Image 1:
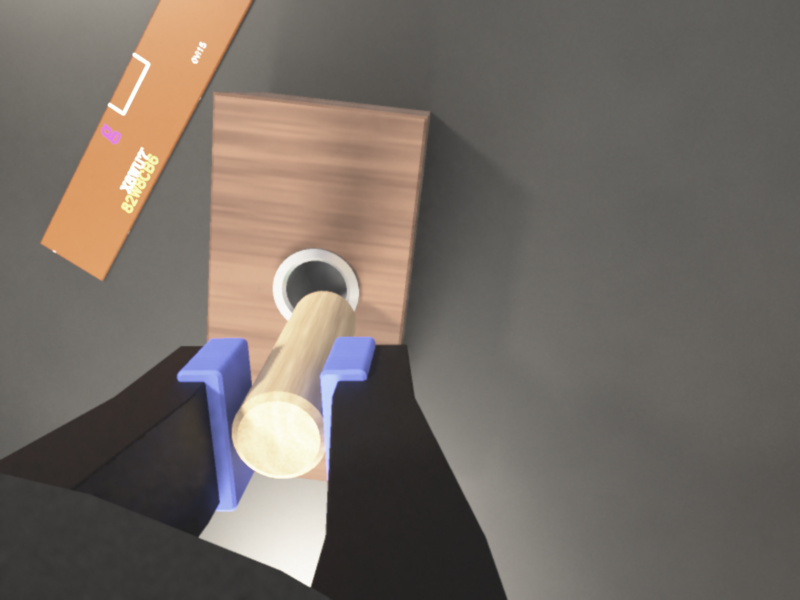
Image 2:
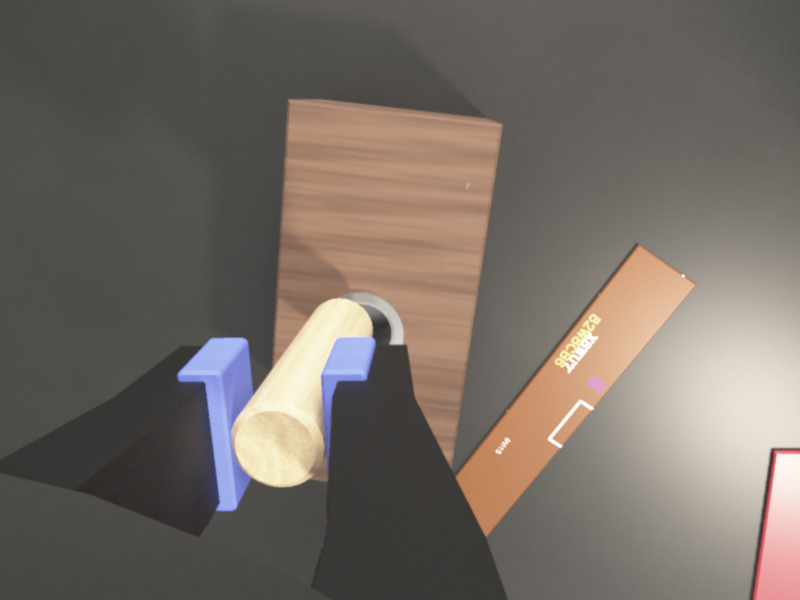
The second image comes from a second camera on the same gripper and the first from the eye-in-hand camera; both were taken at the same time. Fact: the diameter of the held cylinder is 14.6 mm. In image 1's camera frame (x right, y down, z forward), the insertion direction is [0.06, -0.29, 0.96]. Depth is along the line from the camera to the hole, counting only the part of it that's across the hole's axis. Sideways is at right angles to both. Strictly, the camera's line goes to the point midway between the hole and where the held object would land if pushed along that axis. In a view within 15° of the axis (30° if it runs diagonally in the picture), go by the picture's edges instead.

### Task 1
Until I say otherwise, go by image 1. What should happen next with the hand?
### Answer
Shift the held cylinder 5 mm to the left and 2 mm toward the viewer. Then push it straight in.
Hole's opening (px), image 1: (315, 291)
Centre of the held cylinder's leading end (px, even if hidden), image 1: (324, 320)
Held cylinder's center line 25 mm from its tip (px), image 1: (308, 361)
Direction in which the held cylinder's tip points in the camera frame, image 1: [0.02, -0.29, 0.96]
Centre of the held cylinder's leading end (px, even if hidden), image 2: (341, 327)
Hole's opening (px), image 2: (361, 334)
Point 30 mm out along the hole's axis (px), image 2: (344, 384)
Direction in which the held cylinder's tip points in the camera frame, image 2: [0.10, -0.29, 0.95]
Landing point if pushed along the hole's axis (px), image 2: (346, 316)
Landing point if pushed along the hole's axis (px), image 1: (330, 309)

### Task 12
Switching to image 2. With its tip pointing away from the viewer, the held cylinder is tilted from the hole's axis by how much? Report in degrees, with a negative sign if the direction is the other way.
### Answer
-1

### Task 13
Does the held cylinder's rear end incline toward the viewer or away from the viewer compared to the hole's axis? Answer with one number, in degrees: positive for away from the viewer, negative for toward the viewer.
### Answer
1

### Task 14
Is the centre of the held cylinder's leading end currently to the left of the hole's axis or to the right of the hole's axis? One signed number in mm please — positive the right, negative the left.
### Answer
-5
